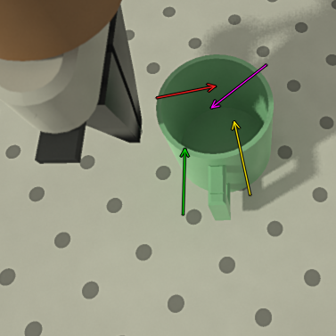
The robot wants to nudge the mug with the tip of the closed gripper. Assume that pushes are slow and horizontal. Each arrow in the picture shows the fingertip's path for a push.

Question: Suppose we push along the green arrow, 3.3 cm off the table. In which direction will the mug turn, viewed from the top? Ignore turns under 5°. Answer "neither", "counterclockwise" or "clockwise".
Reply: clockwise
